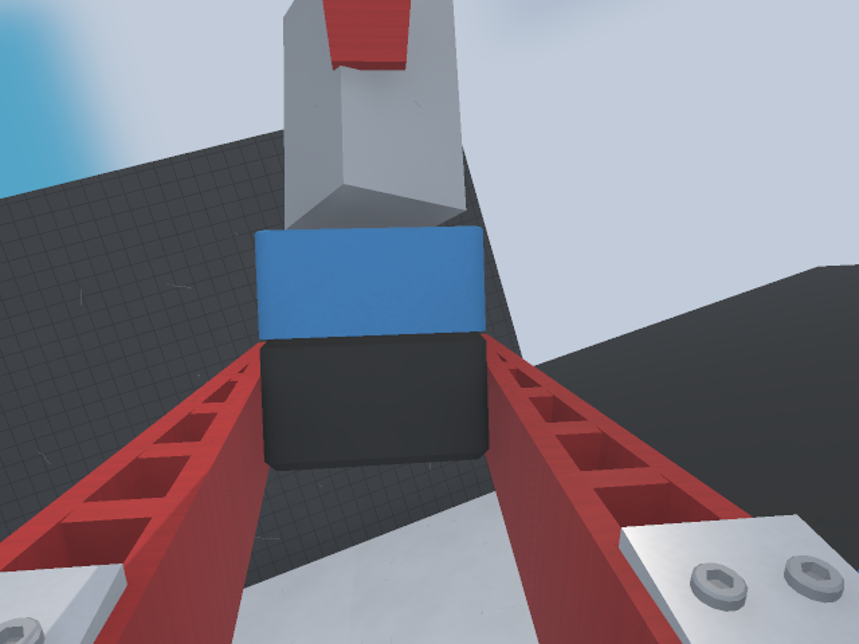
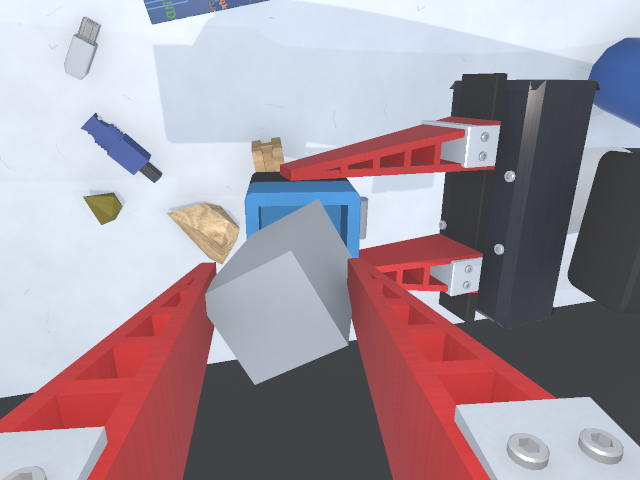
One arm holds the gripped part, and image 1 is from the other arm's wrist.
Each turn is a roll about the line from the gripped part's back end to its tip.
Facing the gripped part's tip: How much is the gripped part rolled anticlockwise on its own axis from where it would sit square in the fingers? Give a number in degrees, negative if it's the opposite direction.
-30
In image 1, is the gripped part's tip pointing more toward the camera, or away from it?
toward
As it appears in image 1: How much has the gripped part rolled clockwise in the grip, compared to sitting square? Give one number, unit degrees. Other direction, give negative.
30
